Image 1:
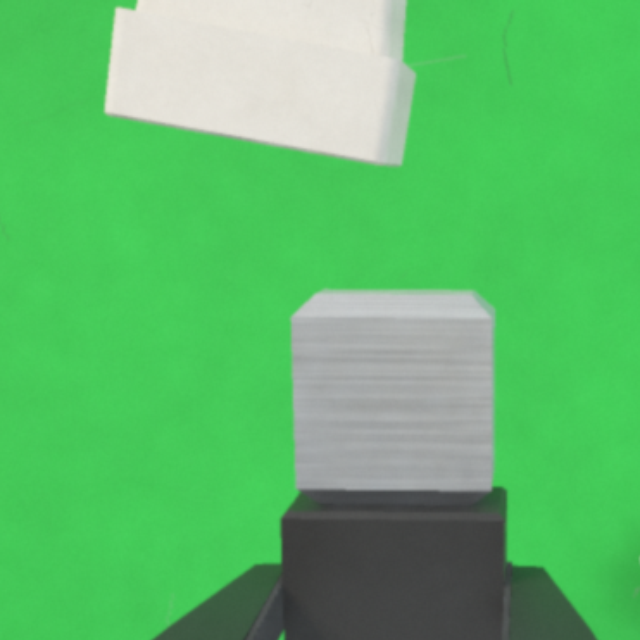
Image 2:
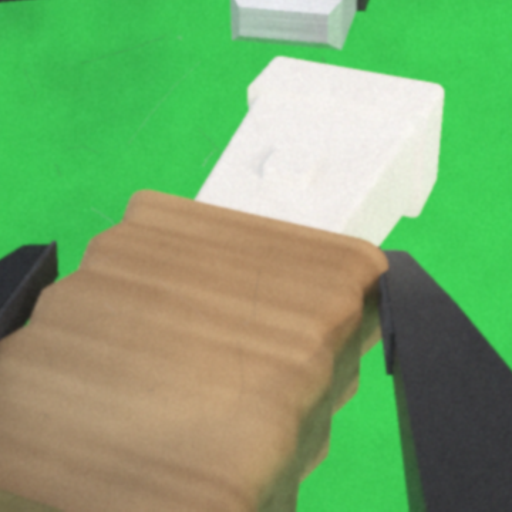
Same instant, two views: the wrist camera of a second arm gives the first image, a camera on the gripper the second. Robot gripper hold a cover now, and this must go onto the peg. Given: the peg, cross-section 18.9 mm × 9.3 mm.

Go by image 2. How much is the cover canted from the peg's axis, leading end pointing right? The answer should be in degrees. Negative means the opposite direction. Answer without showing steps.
9
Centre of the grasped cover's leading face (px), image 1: (262, 142)
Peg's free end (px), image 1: (396, 292)
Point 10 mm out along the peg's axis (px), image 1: (395, 187)
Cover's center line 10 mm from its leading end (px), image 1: (275, 41)
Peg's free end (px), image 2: (283, 24)
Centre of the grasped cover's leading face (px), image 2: (355, 119)
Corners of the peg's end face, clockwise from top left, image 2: (239, 6), (328, 14), (327, 43), (240, 35)
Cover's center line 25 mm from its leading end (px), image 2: (296, 205)
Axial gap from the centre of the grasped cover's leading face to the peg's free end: 1.43 cm
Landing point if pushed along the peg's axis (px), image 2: (368, 77)
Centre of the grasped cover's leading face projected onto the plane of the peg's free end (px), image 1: (266, 284)
